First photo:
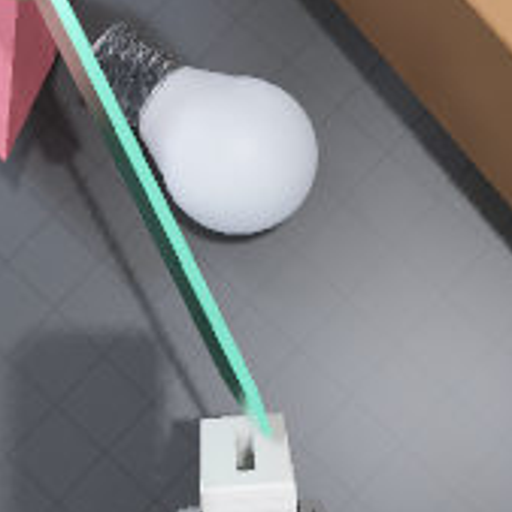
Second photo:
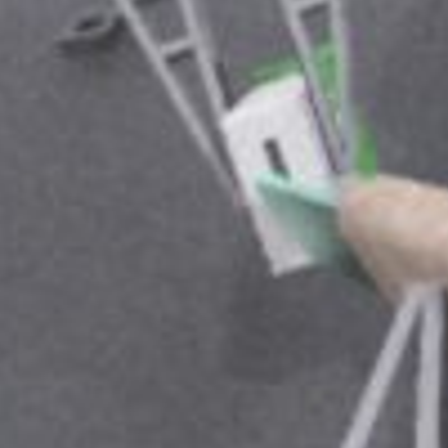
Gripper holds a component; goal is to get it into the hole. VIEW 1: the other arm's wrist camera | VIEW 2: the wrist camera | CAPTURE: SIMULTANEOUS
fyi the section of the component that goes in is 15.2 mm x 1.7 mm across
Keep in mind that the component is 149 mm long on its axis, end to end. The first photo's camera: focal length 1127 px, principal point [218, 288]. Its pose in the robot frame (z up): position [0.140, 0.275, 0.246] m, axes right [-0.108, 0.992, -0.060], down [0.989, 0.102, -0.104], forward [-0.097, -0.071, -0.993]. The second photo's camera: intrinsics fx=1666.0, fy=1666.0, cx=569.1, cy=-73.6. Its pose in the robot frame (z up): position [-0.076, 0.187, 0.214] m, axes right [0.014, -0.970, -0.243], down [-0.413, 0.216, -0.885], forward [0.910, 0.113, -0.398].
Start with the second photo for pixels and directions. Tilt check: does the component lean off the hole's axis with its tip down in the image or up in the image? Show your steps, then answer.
Tip at [274, 210]
50 mm back along its center line: [361, 246]
If it were straight, that would be at [227, 289]
The difference has a component of 36.0 px up in the image
At about 7.69 px/mm, that's 36.0 / 7.69 = 4.7 mm
Its back end leans asin(4.7 / 50) = 5° that way, so its tip points down in the image
So: Down
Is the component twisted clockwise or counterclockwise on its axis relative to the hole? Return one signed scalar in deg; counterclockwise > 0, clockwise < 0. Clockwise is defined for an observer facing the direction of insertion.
15
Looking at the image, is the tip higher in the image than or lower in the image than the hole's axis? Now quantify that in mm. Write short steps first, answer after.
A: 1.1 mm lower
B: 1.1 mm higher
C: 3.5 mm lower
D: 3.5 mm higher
Tip at [274, 210], hole at [285, 186]
Gap along the axis ≈ 1.5 mm
Pushed straight in, it lands at [275, 208]
Its miss has a component of 22.0 px down in the image
Scale that way ≈ 6.26 px/mm
Offset = 22.0 / 6.26 = 3.5 mm
So: C
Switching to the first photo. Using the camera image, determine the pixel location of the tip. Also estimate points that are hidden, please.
[261, 429]
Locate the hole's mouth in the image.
[244, 447]
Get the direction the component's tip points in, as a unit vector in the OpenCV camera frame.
[0.43, 0.88, 0.21]
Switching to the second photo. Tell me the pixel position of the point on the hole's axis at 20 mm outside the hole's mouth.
[269, 212]
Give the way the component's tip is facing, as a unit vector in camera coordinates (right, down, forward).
[-0.39, 0.06, 0.92]
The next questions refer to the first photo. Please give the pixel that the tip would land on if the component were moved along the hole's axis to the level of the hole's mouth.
[261, 439]
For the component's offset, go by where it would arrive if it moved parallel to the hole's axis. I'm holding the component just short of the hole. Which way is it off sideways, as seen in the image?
Right.
